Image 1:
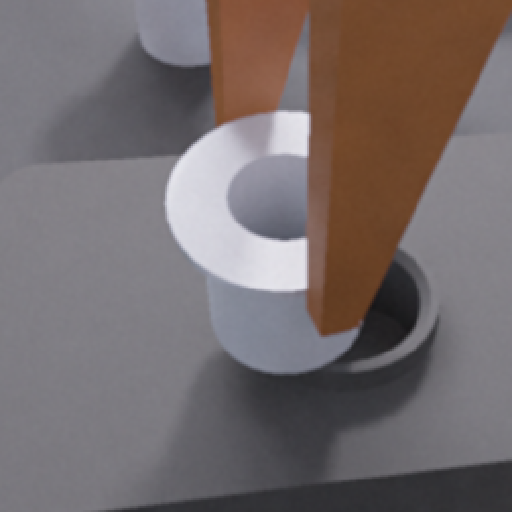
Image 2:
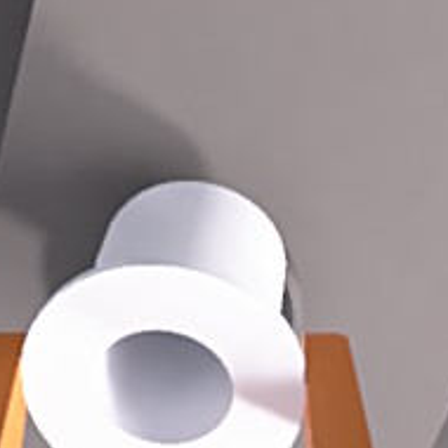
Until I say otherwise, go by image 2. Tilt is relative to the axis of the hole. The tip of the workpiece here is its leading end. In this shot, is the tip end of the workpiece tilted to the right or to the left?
It's tilted to the right.
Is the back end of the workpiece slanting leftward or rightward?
It slants leftward.
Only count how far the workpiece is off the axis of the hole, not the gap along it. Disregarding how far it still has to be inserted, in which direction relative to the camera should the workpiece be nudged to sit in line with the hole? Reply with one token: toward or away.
away
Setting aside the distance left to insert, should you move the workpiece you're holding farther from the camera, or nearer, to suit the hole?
Farther
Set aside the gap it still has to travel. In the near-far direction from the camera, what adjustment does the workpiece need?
Move it farther from the camera.
